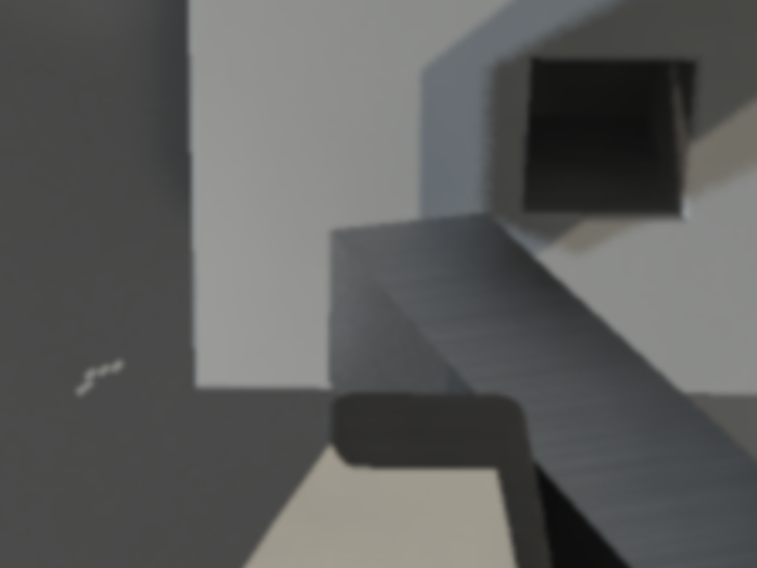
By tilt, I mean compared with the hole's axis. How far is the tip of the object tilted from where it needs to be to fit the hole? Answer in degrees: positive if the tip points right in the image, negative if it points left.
-18°
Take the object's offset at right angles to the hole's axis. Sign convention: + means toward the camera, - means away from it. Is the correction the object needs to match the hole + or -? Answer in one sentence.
The correction is +.
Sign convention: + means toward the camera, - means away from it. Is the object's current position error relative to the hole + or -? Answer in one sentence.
The error is -.
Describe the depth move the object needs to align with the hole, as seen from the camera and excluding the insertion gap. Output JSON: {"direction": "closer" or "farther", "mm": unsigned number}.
{"direction": "closer", "mm": 4.4}
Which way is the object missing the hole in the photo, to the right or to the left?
It's missing it to the left.
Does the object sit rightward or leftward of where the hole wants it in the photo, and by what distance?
Leftward, 13.0 mm
